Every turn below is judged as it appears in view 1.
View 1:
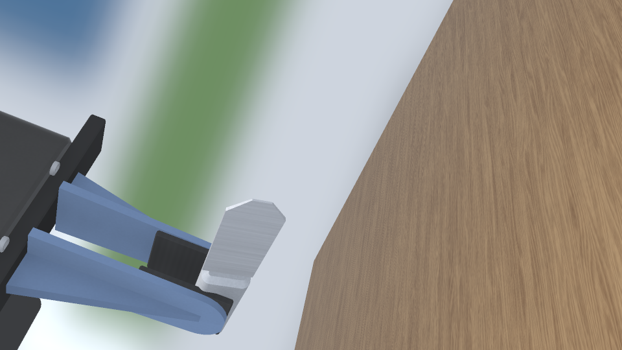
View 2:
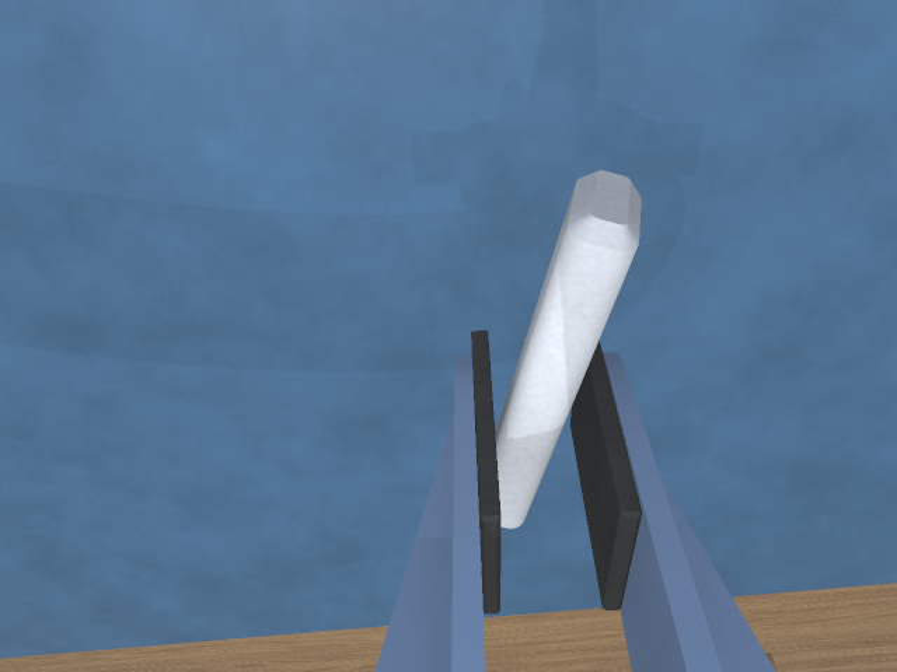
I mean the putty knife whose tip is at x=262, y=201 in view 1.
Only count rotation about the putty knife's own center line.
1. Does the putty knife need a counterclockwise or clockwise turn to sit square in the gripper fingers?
Clockwise
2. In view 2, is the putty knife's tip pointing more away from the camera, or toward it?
Away
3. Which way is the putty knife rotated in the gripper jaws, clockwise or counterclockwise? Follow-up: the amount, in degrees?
Counterclockwise, 13°
